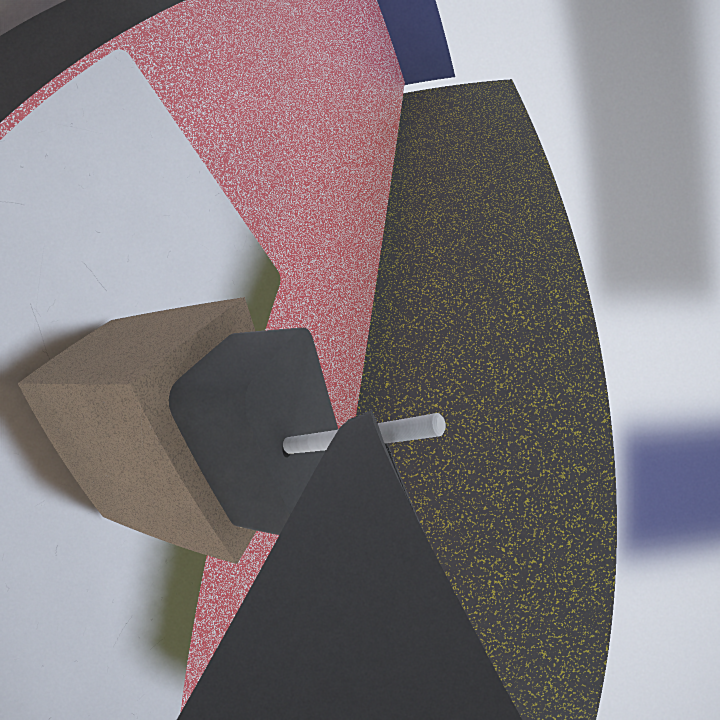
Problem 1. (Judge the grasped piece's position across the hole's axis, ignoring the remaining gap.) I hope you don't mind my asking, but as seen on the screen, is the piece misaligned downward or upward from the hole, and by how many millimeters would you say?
Upward, 1.3 mm

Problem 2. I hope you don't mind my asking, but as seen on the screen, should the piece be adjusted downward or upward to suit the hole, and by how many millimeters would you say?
Downward, 1.3 mm

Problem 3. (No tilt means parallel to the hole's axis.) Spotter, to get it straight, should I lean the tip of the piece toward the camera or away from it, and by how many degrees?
Toward the camera, 23°

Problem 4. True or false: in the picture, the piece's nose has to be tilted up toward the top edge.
True

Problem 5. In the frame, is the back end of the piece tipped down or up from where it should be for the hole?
up
